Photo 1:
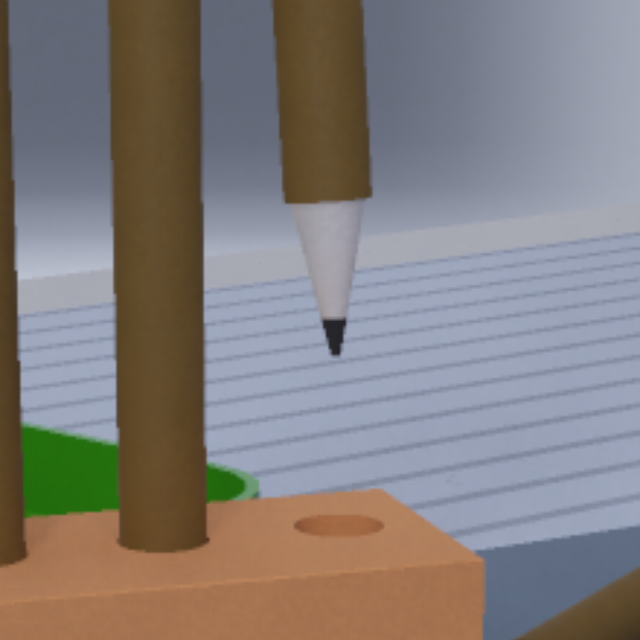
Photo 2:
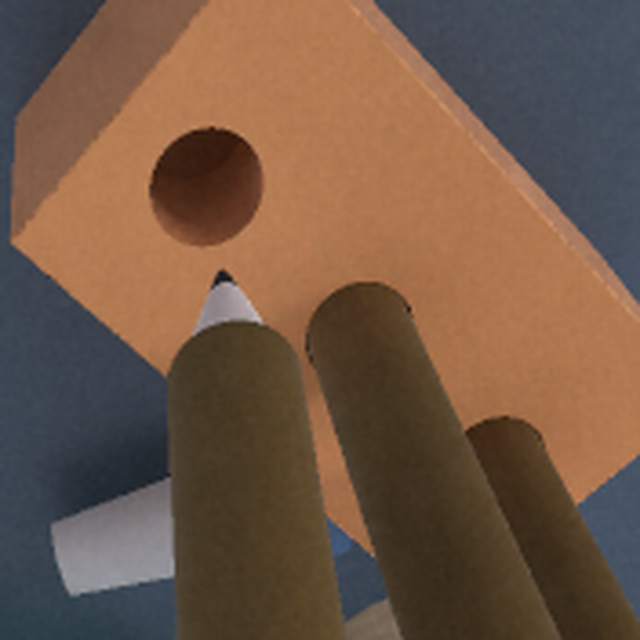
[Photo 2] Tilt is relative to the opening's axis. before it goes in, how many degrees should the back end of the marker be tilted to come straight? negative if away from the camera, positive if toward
+4.0°
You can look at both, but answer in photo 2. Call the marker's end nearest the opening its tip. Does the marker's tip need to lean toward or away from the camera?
It needs to lean away from the camera.
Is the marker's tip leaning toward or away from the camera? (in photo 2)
It's leaning toward the camera.
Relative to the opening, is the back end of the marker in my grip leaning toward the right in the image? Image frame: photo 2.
No
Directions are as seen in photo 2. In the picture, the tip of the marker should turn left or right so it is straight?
left
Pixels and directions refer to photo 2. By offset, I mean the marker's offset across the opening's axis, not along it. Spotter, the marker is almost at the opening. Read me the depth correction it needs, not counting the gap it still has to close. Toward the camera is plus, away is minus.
+1 mm
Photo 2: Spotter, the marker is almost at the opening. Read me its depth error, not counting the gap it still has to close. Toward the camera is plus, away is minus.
-1 mm
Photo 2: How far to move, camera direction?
1 mm toward the camera.
